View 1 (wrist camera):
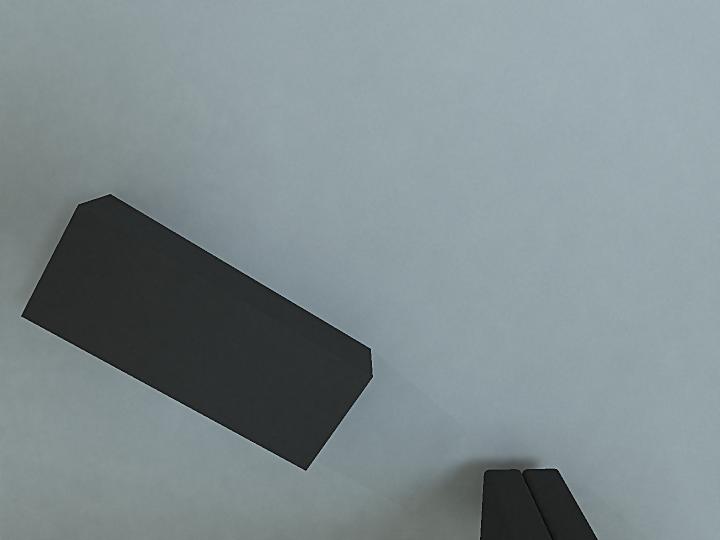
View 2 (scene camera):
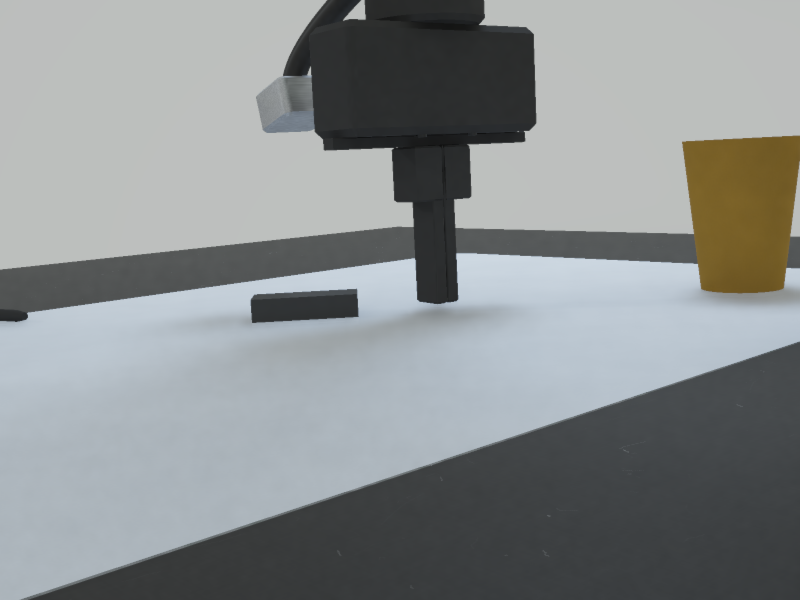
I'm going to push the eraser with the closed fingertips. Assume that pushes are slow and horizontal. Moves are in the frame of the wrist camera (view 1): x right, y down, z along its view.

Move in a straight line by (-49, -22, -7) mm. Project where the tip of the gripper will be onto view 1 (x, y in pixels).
(279, 406)

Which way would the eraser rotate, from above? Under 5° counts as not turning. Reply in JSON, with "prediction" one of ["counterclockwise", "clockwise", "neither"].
{"prediction": "clockwise"}
